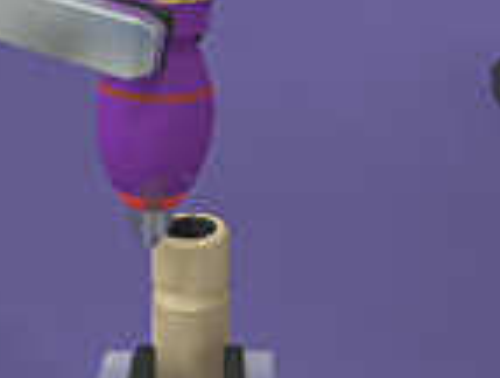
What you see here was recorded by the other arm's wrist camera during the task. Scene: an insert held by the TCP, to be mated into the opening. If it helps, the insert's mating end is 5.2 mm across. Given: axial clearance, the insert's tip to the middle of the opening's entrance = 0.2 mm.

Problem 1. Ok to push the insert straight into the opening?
No. Tilt the insert's back end 3° left, pivoting on its tip. Shift the insert 4.5 mm right and 4.3 mm away from the camera. Then guide it straight in.
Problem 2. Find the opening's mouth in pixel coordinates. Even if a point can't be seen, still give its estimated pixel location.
(189, 227)
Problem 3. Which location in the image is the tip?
(148, 244)
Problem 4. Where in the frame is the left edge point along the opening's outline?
(165, 228)
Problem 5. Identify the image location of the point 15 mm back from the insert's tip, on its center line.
(154, 107)
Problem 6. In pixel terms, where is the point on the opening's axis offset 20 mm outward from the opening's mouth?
(189, 52)
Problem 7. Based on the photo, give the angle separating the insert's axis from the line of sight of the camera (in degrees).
66°
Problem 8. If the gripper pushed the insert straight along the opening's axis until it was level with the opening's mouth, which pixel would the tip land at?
(148, 245)
